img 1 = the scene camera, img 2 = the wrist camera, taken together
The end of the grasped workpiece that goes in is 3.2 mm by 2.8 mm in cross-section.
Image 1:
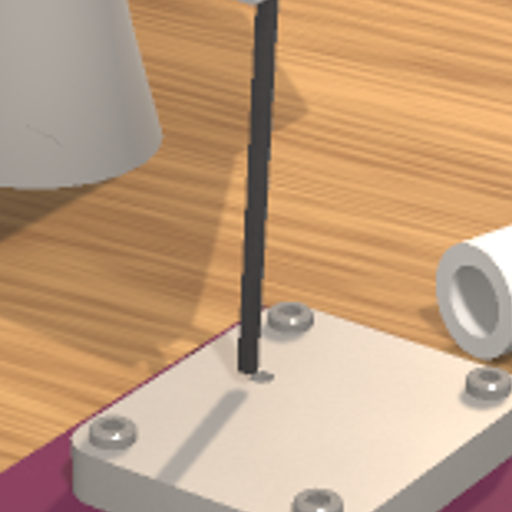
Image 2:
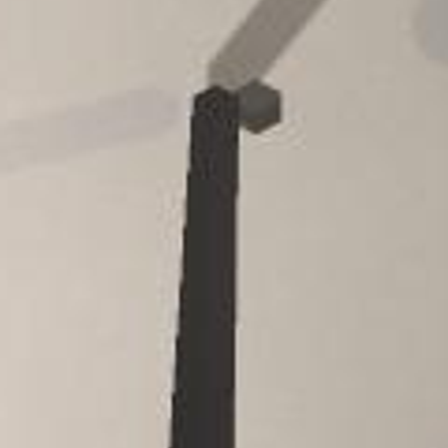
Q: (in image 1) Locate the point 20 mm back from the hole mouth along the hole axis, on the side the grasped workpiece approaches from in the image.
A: (264, 242)
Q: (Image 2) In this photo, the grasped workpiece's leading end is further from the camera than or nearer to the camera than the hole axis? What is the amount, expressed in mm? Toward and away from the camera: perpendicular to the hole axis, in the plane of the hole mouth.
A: nearer, 0.7 mm
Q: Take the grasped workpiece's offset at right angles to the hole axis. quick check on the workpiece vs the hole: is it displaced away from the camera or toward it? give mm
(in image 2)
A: toward the camera, 0.7 mm
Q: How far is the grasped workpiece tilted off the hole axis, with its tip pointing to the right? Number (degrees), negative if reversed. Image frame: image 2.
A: 1.2
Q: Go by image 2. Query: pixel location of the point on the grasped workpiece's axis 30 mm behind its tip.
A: (206, 342)
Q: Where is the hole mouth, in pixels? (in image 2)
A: (255, 107)
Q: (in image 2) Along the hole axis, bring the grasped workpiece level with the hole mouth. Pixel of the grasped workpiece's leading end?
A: (215, 97)
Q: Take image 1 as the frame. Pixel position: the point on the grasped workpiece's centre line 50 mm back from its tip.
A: (266, 24)
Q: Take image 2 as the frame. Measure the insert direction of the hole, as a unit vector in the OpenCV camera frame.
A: [0.01, -0.33, 0.94]
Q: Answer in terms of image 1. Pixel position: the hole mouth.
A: (261, 377)
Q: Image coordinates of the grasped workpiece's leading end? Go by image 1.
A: (247, 370)
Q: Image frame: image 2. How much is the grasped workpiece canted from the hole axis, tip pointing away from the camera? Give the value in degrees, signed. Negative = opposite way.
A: -3.2
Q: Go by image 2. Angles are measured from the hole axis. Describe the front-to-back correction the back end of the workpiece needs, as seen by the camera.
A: Leaning toward the camera
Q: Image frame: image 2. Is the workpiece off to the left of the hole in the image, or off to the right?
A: It's off to the left.
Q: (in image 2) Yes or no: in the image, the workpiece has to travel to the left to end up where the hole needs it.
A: No
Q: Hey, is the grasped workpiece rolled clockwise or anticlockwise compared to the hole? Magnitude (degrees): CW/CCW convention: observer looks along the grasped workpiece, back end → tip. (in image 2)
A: 0.0°
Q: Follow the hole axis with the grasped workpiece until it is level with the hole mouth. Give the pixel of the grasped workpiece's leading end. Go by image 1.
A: (247, 382)
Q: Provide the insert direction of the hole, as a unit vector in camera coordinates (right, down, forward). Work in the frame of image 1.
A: [-0.02, 0.78, 0.63]
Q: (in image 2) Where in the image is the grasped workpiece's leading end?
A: (215, 107)
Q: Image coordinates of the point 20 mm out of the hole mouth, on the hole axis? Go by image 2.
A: (263, 229)
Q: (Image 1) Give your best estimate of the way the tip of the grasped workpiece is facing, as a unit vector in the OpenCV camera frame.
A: [-0.06, 0.75, 0.66]
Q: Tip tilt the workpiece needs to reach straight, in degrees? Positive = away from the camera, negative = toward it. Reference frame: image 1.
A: -2.7°
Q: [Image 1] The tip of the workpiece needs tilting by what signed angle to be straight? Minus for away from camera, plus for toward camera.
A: +2.7°
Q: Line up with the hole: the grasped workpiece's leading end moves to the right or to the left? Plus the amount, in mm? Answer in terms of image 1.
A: right, 2.0 mm
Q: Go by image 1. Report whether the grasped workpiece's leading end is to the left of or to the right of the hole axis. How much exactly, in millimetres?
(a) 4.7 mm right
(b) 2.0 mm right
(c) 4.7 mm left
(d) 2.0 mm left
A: d
